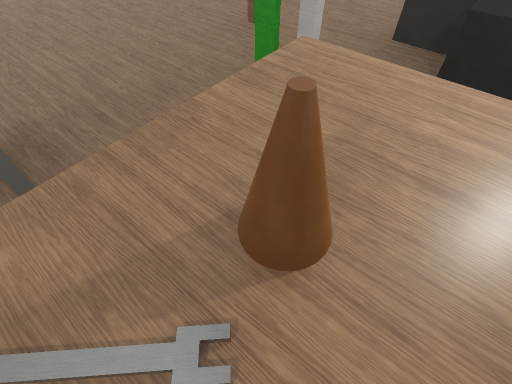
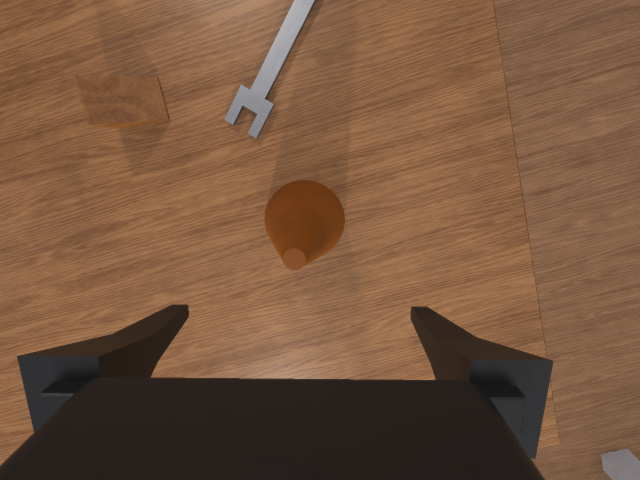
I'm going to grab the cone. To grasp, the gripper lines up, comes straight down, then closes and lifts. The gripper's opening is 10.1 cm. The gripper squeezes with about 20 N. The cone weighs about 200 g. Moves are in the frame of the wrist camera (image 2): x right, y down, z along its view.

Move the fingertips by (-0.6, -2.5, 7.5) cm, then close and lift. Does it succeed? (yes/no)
yes

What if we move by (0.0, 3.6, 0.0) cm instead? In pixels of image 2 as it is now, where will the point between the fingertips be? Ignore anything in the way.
(299, 389)

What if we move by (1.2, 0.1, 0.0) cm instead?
(325, 313)

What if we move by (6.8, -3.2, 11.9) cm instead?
(393, 240)

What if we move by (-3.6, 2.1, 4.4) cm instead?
(242, 332)

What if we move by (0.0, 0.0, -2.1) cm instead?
(296, 321)

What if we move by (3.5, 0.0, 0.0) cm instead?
(376, 311)

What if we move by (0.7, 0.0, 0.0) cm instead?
(313, 311)

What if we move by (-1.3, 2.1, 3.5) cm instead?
(279, 335)
